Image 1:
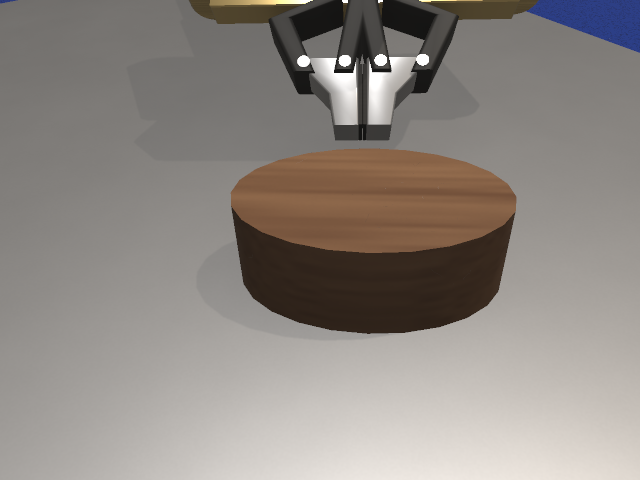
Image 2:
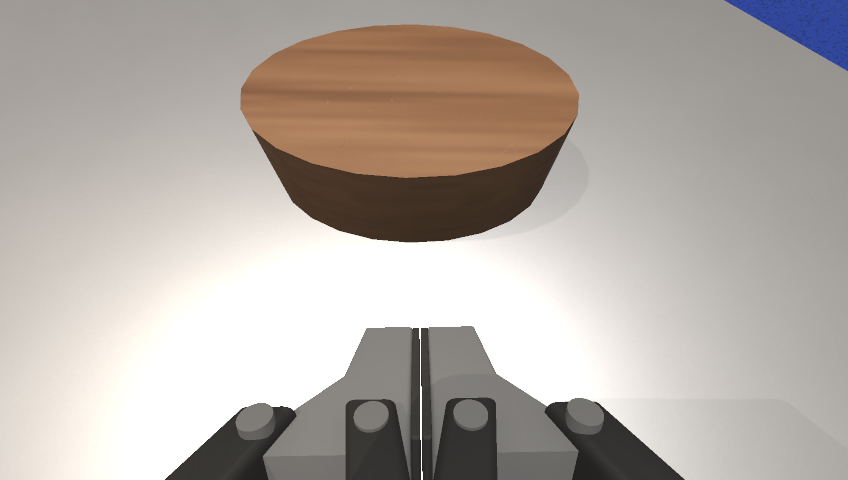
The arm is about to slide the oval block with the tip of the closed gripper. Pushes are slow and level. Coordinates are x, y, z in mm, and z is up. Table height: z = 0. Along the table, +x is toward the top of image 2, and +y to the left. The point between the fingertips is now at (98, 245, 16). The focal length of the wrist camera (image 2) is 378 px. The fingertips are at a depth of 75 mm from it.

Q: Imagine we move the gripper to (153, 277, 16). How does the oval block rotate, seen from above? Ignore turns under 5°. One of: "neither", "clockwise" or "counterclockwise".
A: clockwise
